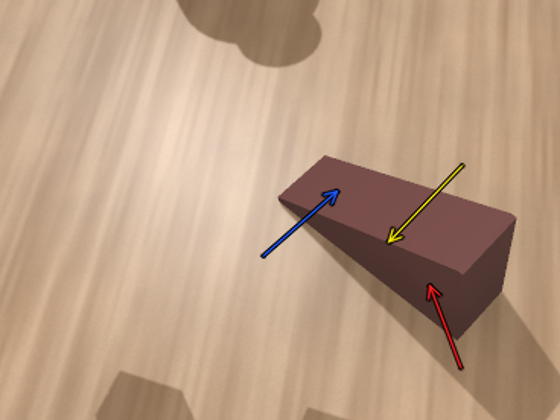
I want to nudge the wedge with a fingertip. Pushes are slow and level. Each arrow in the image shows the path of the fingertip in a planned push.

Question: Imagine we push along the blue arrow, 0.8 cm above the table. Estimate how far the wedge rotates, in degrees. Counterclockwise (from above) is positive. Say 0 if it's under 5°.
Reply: -28
